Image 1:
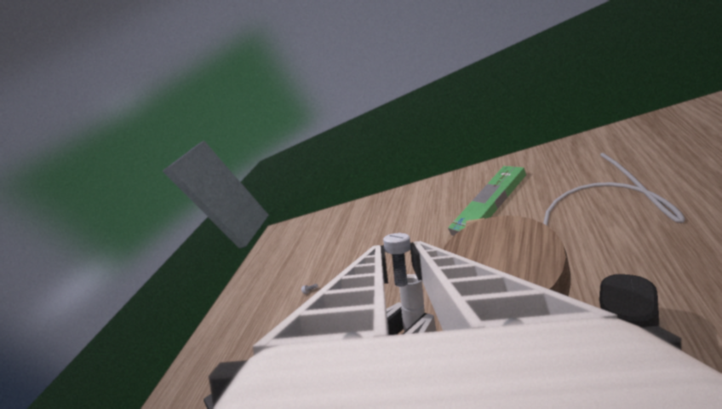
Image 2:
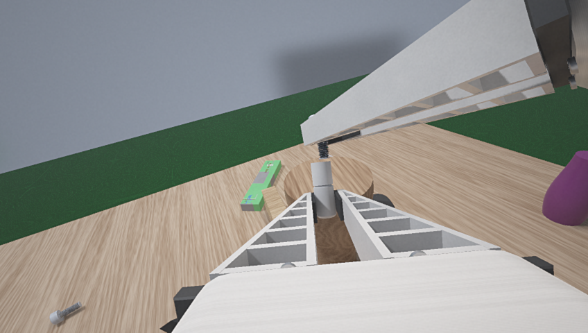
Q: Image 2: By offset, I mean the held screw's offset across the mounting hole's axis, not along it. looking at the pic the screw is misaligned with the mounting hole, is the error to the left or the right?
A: to the right

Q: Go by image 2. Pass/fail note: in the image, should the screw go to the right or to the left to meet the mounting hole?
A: To the left

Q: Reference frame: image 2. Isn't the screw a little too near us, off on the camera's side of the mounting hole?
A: Yes

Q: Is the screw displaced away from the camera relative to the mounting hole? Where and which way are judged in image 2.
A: No

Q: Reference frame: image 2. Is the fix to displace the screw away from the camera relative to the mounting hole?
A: Yes
